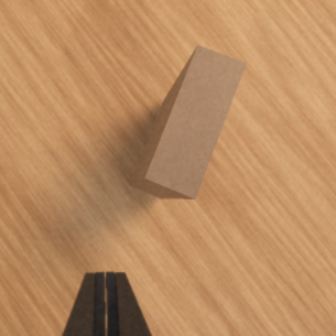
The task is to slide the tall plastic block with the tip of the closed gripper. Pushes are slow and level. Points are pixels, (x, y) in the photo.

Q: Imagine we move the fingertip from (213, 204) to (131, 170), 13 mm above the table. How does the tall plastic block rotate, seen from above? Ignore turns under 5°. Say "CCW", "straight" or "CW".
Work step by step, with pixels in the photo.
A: In the photo, it goes mostly left.
The center of mass is at (175, 137). Projected to the push's height, it's at (164, 146).
The push's line passes below the center of mass.
Pushing left, below the center of mass, turns it clockwise.
Answer: CW
